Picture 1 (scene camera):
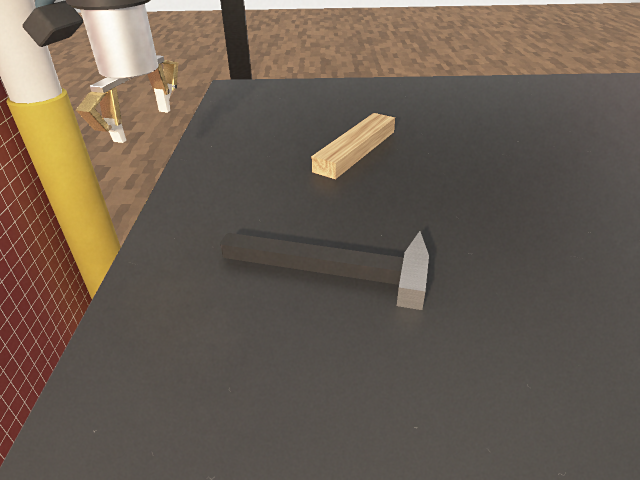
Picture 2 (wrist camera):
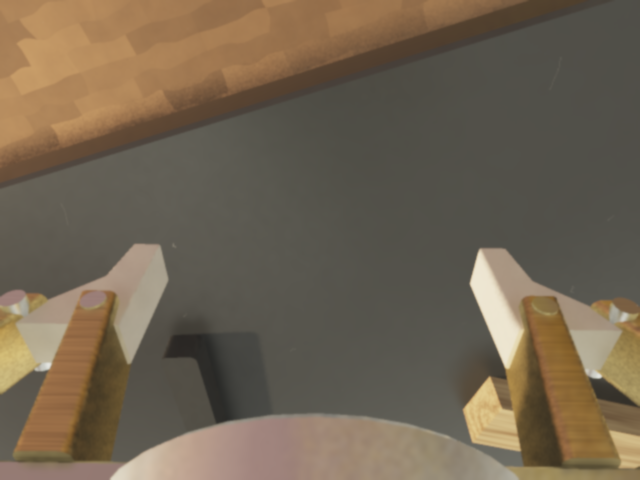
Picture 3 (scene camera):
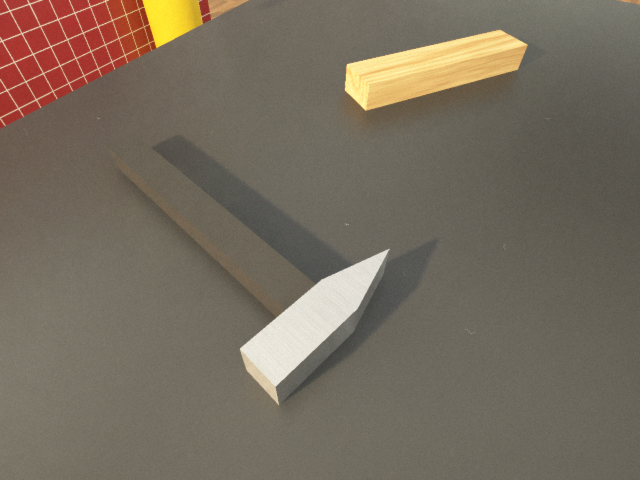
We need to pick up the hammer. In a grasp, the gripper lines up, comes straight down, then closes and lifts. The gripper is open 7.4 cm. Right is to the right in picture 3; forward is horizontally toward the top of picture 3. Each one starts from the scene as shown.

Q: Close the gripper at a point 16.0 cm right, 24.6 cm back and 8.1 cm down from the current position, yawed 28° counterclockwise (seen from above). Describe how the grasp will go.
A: A finger hits the hammer on the way in.

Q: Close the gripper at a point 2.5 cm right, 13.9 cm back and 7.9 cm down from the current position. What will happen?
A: It swings in the fingers, since they grip too far from its center of mass.
